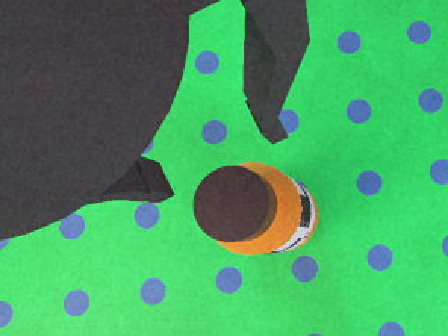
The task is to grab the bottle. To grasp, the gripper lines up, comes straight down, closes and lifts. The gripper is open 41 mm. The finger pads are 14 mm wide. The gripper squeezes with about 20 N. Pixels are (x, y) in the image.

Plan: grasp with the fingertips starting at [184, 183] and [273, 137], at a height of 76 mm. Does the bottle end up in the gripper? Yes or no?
No
